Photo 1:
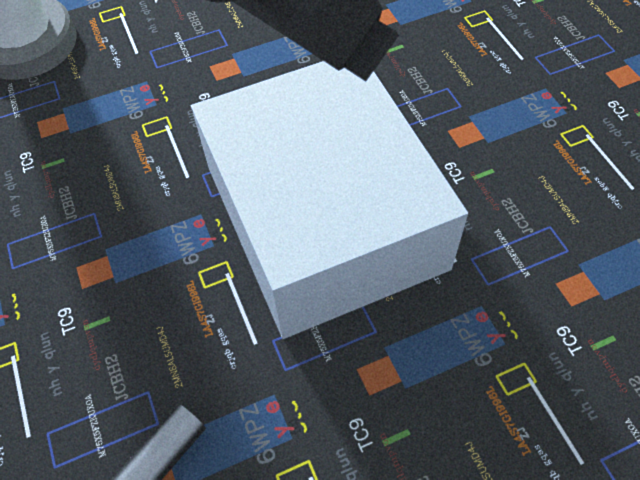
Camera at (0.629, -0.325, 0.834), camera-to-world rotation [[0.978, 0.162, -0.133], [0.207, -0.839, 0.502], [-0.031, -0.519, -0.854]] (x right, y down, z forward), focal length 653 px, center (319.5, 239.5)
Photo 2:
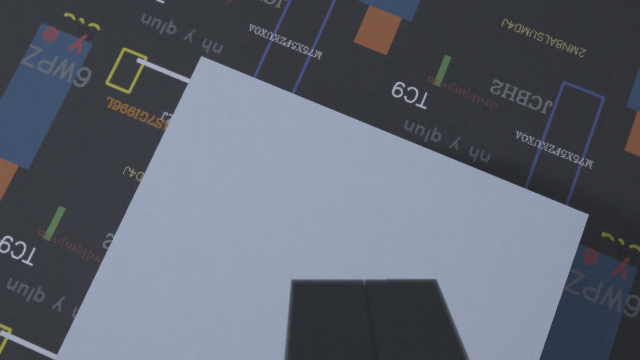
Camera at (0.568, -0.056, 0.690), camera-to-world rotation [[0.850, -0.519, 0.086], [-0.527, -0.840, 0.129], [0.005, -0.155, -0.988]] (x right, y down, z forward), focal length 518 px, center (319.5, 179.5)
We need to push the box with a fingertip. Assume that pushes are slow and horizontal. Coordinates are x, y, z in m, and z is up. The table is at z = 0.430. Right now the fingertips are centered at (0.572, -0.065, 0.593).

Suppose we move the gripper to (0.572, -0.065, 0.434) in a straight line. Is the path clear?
No
